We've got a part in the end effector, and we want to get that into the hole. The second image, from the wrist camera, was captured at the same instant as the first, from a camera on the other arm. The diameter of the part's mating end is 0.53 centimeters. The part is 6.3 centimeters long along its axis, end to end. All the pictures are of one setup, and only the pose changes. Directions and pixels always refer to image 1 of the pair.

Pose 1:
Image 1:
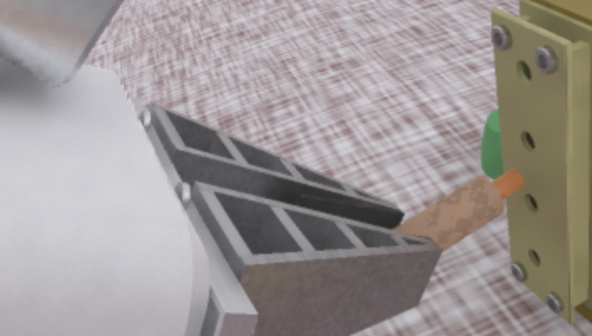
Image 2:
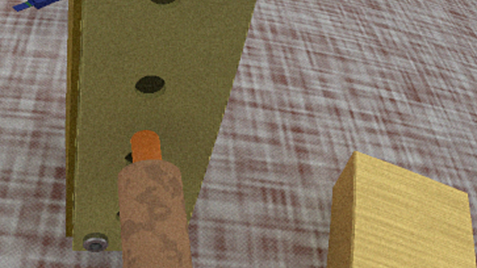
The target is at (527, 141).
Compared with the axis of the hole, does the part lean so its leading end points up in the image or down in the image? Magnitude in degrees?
Up, 5.3 degrees

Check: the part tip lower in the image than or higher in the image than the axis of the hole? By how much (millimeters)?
Lower, 7 mm

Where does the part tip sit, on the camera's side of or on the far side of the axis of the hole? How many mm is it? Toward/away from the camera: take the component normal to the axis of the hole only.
Far side, 6 mm

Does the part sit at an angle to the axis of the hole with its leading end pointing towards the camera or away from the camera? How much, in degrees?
Towards, 3.8 degrees

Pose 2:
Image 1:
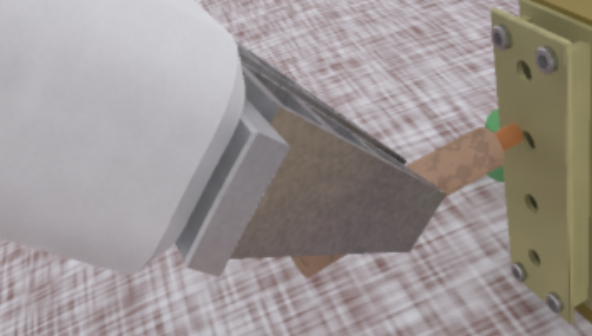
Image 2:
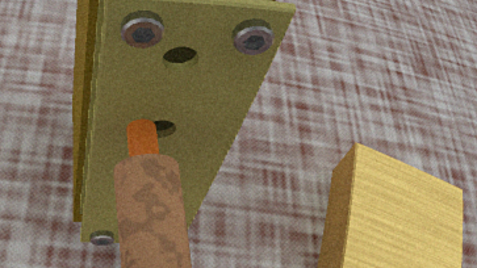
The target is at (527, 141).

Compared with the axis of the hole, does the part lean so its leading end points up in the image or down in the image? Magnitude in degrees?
Up, 3.3 degrees

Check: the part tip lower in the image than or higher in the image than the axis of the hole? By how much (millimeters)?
Higher, 3 mm

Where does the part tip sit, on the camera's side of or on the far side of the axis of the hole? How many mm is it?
Far side, 2 mm

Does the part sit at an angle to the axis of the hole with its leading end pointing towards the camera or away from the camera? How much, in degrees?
Away, 0.5 degrees

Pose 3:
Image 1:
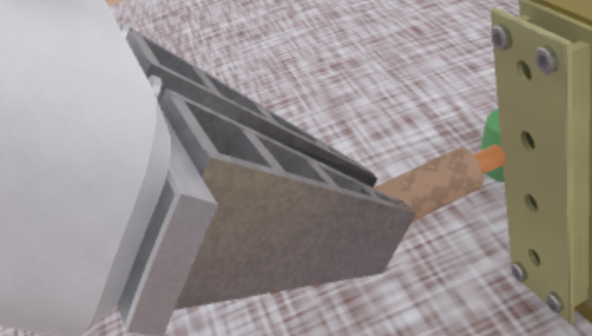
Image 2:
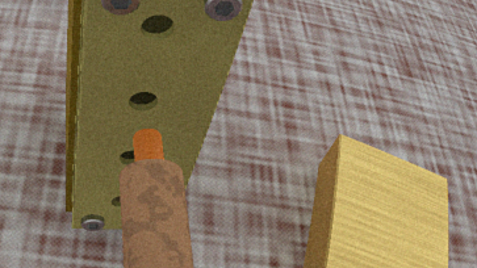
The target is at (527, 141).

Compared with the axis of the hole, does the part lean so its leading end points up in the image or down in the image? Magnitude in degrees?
0.0 degrees

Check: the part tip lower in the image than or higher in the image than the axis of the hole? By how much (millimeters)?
0 mm

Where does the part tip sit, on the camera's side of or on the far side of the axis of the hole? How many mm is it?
0 mm

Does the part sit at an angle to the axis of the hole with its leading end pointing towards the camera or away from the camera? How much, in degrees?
0.0 degrees
